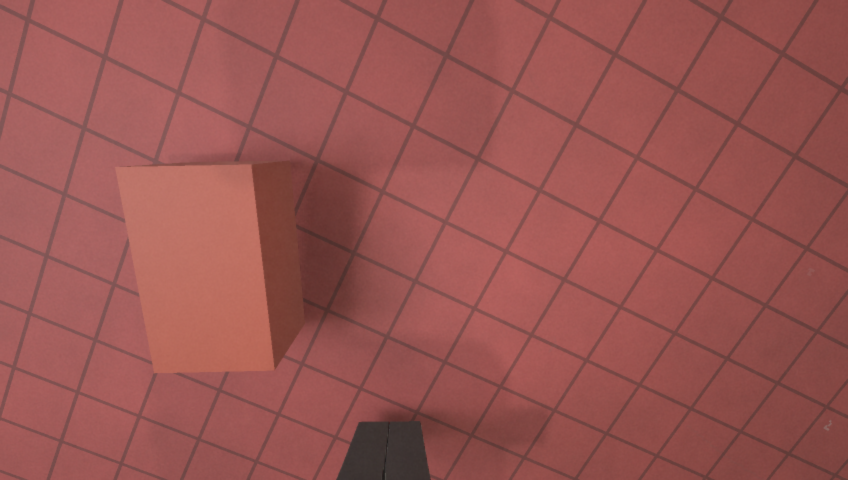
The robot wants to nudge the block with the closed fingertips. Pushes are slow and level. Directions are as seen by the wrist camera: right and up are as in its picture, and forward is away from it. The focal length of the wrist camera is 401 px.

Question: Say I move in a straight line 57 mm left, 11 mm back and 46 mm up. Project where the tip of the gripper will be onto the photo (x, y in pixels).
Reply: (191, 298)

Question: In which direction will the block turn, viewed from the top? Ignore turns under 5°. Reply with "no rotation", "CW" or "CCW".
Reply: CW
